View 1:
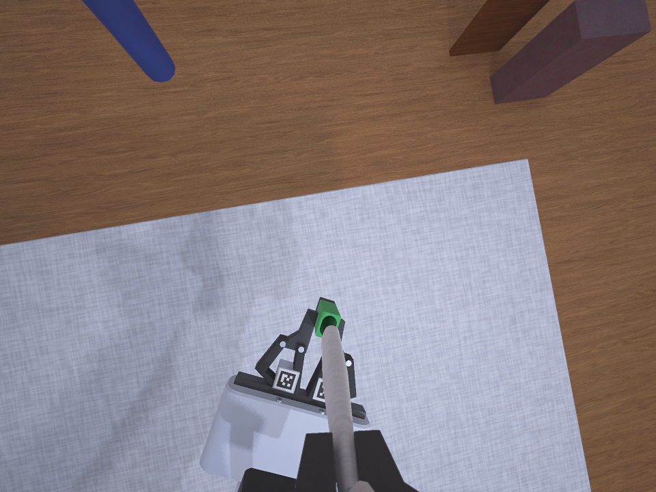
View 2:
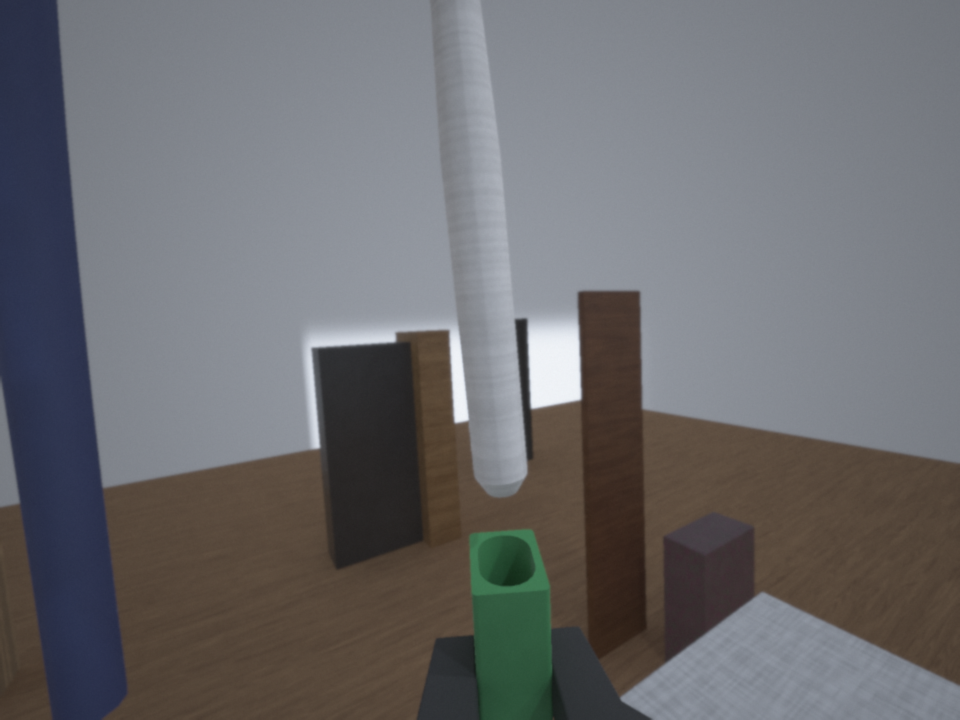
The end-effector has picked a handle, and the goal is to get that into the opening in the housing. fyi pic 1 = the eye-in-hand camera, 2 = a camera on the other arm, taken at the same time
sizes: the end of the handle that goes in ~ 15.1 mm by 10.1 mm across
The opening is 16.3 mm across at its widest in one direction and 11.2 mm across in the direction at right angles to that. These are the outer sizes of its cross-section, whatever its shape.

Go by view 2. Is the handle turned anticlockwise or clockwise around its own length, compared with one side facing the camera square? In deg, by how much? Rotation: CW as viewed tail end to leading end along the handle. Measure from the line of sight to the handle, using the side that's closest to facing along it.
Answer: anticlockwise, 1°
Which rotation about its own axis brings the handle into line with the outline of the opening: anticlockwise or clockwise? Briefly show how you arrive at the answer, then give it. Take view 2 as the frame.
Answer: Across its leading end, its midline runs from (486, 487) to (517, 484)
Matched to the opening, that would run from (486, 487) to (516, 484)
So it's rolled about 2° clockwise
So: anticlockwise
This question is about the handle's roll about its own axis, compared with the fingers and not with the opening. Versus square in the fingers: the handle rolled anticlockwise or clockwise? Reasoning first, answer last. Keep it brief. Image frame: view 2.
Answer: Across its leading end, its midline runs from (486, 487) to (517, 484)
Square in the fingers, that would run from (487, 489) to (515, 481)
So it's rolled about 22° clockwise
So: clockwise
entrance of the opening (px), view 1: (328, 326)
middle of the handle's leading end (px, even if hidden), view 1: (329, 334)
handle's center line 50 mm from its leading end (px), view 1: (334, 368)
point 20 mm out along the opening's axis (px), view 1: (330, 336)
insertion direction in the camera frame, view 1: [-0.08, -0.05, 1.00]
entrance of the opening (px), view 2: (505, 558)
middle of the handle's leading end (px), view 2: (501, 485)
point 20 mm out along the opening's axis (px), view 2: (501, 466)
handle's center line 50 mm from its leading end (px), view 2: (476, 223)
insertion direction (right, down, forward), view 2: [0.05, 0.99, 0.16]
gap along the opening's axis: 16.0 mm
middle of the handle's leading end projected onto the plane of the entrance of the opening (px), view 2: (505, 558)
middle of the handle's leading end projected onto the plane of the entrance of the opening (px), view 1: (328, 326)
